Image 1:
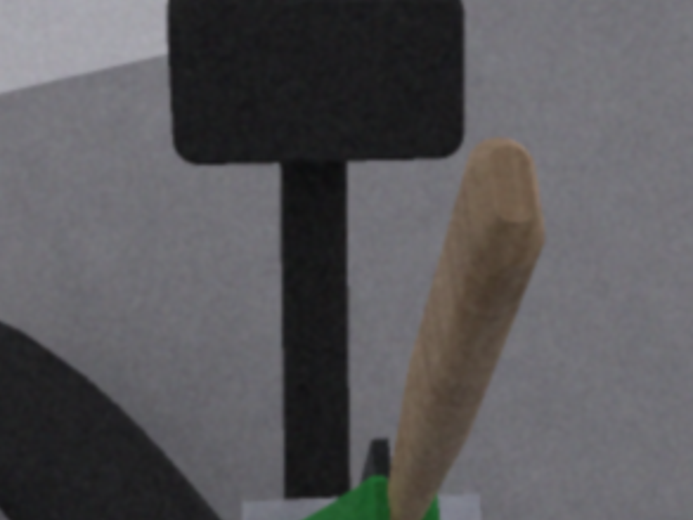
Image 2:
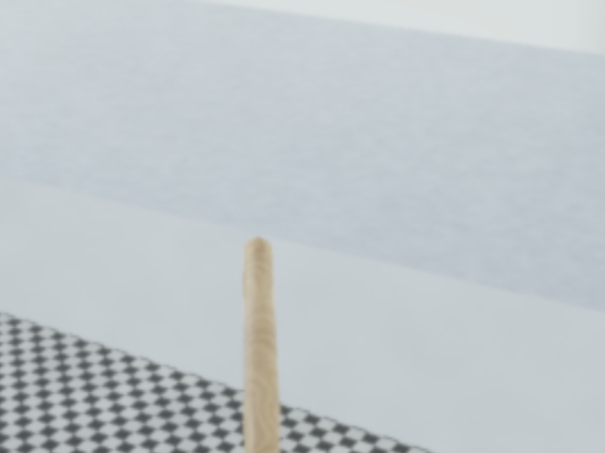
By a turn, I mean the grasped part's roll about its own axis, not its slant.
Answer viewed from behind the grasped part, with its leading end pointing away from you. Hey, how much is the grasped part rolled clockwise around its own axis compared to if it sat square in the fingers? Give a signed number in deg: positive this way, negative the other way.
+4
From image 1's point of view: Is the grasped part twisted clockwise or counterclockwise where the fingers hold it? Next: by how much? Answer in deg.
4° counterclockwise
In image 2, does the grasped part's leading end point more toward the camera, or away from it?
away
